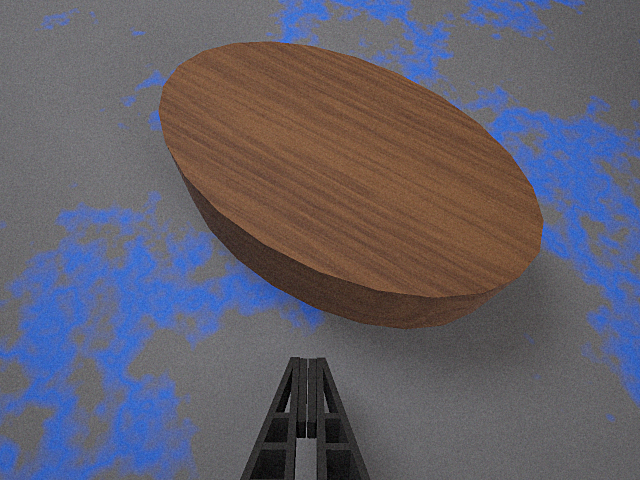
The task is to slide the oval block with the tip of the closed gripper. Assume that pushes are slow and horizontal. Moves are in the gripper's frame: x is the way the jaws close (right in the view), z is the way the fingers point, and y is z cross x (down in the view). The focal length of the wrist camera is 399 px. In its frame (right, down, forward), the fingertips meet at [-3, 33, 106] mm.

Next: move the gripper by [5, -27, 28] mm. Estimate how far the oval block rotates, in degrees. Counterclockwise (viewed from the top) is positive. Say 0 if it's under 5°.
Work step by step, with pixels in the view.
The push goes from [307, 365] to [326, 236].
In the view, it goes mostly up.
The center of mass is at [335, 179].
The push's line passes through the center of mass.
Pushing up, through the center of mass, slides it with almost no turn.
Answer: 0

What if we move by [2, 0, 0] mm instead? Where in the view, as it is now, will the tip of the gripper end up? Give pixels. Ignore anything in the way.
[315, 365]
